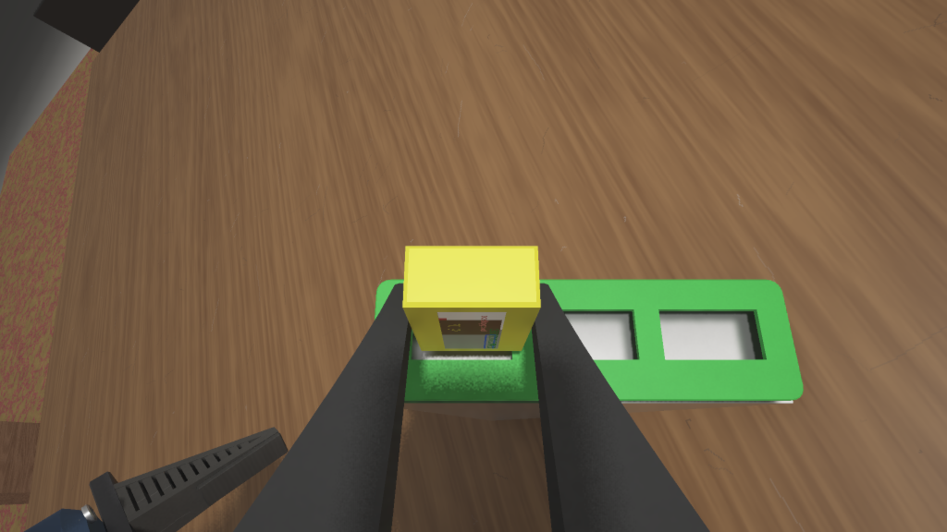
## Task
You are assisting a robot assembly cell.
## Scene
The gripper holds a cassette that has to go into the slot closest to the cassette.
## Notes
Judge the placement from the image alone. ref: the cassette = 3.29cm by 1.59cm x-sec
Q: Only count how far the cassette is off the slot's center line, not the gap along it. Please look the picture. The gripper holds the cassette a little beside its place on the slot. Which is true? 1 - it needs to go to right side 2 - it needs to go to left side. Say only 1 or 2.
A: 2
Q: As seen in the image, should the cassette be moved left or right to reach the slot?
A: Left
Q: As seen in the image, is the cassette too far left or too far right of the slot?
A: Too far right
